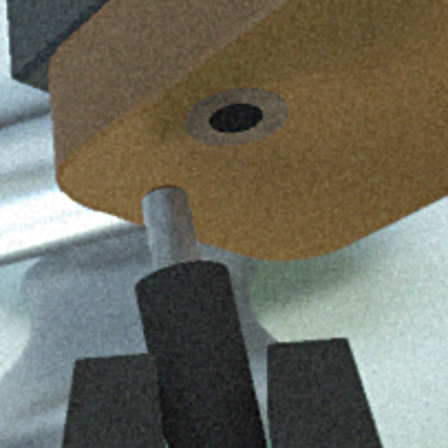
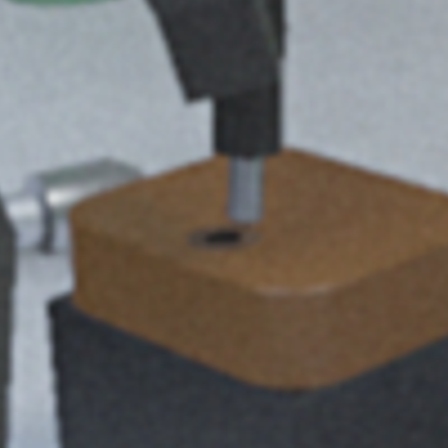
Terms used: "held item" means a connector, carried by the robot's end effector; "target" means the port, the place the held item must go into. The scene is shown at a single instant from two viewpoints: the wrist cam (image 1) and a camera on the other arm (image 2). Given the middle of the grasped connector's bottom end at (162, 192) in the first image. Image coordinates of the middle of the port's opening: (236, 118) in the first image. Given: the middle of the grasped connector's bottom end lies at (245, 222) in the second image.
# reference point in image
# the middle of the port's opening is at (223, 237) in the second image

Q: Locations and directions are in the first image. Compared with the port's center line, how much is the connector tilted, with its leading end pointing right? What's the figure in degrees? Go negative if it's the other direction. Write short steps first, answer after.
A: Leading end at (162, 192)
30 mm back along its center line: (215, 440)
If it were straight, that would be at (188, 441)
The difference has a component of 27.2 px right
At about 9.16 px/mm, that's 27.2 / 9.16 = 3.0 mm
Its rear end leans asin(3.0 / 30) = 6° that way, so its leading end points left
Answer: -6
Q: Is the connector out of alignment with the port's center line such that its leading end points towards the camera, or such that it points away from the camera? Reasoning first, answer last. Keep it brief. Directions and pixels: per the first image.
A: If it were straight, the connector would be seen about 62° from end-on
It's seen about 66° from end-on
Its rear end leans 66 - 62 = 4° away from the camera, so its leading end points towards the camera
Answer: Towards
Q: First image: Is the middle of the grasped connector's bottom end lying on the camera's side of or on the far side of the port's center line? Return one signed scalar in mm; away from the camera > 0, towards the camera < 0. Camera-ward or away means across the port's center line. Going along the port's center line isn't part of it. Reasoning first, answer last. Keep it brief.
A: The first image: leading end at (162, 192), port at (236, 118)
The second image: leading end at (245, 222), port at (223, 237)
Let g be the gap along the axis, d the offset away from the first image's camera, and s the offset to the right in the first image
s ≈ -9.3 mm
In the first image it looks 6.9 mm out along the axis: 0.86 g + 0.51 d + 0.02 s = 6.9
In the second image it looks 3.3 mm across the axis (right is positive): 1.0 d + 0.07 s = 3.3
Solving: g = 5.9 mm, d = 4.0 mm
Answer: 4.0
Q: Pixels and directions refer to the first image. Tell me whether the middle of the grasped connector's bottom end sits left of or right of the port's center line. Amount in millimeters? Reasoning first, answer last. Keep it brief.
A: Leading end at (162, 192), port at (236, 118)
Gap along the axis ≈ 5.9 mm
Pushed straight in, it lands at (158, 147)
Its miss has a component of 80.6 px left
Scale that way ≈ 8.7 px/mm
Offset = 80.6 / 8.7 = 9.3 mm
Answer: Left, 9.3 mm
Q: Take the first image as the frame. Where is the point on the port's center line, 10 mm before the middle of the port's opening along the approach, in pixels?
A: (245, 198)
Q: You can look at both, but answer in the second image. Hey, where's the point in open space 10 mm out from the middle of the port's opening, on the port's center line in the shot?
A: (220, 177)
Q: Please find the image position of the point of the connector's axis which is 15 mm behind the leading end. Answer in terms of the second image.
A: (247, 124)
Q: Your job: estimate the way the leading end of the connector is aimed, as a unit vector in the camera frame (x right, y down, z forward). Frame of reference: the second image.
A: [-0.03, 0.97, 0.25]
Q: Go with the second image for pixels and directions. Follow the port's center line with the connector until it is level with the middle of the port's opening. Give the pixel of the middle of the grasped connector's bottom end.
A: (246, 258)
